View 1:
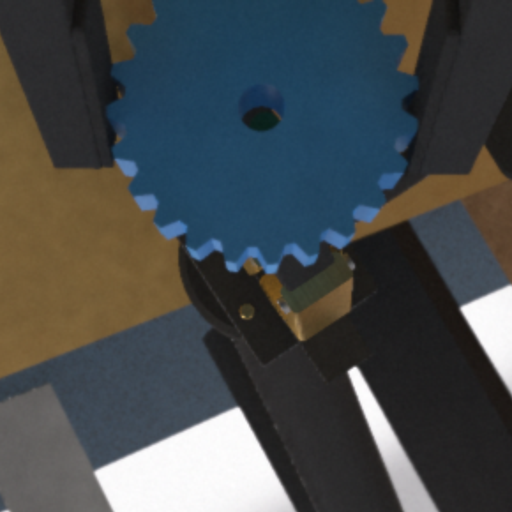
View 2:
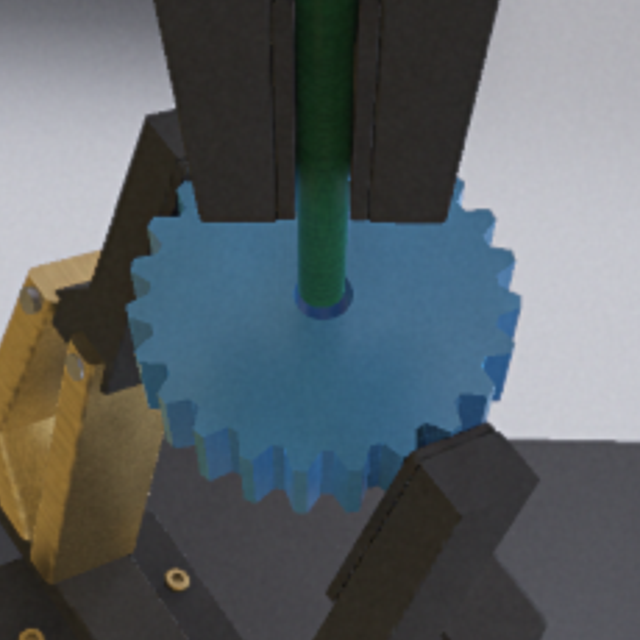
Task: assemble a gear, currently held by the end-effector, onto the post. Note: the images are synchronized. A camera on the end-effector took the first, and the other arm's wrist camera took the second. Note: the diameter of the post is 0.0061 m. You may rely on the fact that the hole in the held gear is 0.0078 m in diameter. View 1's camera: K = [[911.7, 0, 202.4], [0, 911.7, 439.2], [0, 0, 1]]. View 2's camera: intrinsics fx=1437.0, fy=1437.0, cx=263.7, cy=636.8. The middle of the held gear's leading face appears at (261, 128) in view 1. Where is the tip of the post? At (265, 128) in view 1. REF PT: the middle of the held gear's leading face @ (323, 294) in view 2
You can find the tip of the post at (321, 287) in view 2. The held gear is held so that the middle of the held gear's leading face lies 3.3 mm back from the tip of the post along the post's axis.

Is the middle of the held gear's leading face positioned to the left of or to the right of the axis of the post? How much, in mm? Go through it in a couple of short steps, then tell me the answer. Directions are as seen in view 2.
Leading end at (323, 294), post at (321, 287)
Gap along the axis ≈ 3.3 mm
Pushed straight on, it lands at (323, 279)
Its miss has a component of 2.0 px to the right
Scale that way ≈ 7.79 px/mm
Offset = 2.0 / 7.79 = 0.3 mm
=> 0.3 mm right
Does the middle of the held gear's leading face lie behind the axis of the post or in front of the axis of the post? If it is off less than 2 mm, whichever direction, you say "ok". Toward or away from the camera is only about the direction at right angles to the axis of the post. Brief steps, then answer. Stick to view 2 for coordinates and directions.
View 2: leading end at (323, 294), post at (321, 287)
View 1: leading end at (261, 128), post at (265, 128)
Let g be the gap along the axis, d the offset away from view 2's camera, and s the offset to the right in view 2
s ≈ 0.3 mm
In view 2 it looks 0.9 mm out along the axis: 0.55 g - 0.84 d = 0.9
In view 1 it looks -0.8 mm across the axis (right is positive): -0.82 d + 0.57 s = -0.8
Solving: g = 3.4 mm, d = 1.2 mm
=> ok
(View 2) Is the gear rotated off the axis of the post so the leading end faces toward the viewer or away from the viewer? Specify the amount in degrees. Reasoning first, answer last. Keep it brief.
Leading end at (323, 294)
10 mm back along its center line: (322, 335)
If it were straight, that would be at (322, 334)
The difference has a component of 0.1 px toward the viewer
At about 6.35 px/mm, that's 0.1 / 6.35 = 0.0 mm
Its back end leans asin(0.0 / 10) = 0° that way
=> 0 degrees
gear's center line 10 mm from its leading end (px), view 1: (261, 112)
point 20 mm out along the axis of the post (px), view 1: (266, 94)
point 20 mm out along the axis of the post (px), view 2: (320, 367)
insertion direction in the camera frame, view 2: [-0.03, -0.33, -0.94]
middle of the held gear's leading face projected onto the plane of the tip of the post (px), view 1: (261, 133)
